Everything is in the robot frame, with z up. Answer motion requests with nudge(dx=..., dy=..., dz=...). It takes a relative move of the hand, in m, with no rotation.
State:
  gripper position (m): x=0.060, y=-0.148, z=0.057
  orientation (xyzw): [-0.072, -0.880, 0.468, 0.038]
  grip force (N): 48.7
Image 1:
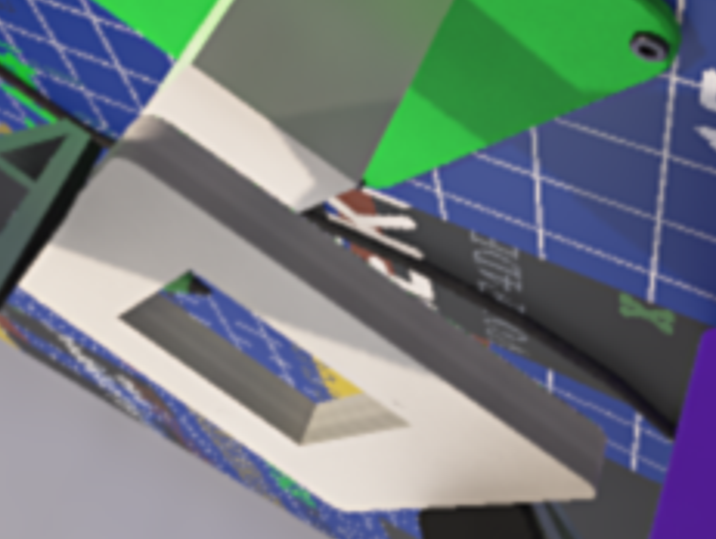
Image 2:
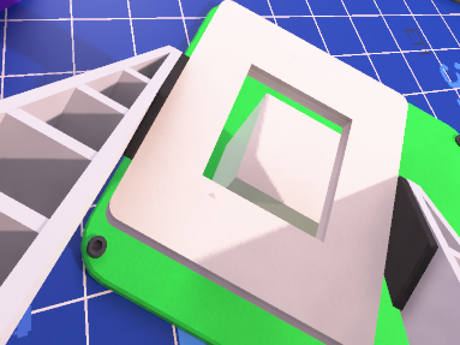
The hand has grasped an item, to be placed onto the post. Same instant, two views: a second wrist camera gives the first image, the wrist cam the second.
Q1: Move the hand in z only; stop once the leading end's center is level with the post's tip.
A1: nudge(dx=0.000, dy=0.000, dz=-0.020)

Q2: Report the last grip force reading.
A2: 48.7 N

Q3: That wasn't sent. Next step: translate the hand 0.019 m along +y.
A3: nudge(dx=0.000, dy=0.019, dz=0.000)
